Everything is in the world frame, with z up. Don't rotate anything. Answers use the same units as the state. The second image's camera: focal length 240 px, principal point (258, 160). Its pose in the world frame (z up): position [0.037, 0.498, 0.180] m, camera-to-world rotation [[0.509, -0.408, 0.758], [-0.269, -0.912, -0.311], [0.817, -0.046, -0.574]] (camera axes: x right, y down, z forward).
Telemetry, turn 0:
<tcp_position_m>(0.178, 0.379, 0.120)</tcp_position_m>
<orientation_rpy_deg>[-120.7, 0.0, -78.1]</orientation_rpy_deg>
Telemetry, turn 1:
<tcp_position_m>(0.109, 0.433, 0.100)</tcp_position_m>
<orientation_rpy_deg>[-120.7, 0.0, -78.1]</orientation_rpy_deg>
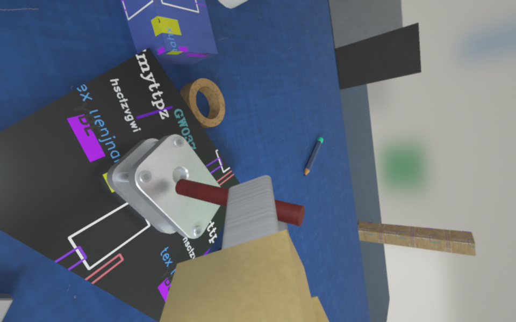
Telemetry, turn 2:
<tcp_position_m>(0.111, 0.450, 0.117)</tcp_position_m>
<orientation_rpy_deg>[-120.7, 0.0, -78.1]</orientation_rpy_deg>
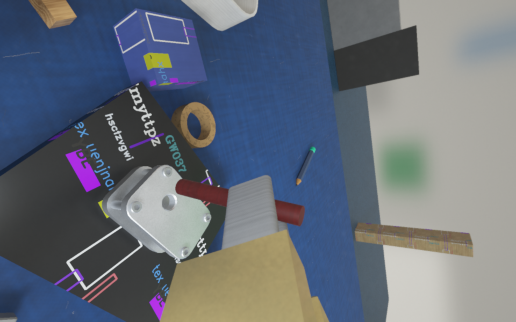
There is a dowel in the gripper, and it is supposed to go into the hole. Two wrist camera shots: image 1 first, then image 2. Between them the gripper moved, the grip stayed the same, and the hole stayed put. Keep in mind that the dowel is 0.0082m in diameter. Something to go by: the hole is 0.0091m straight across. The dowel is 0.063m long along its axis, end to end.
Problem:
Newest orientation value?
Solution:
[-120.7, 0.0, -78.1]
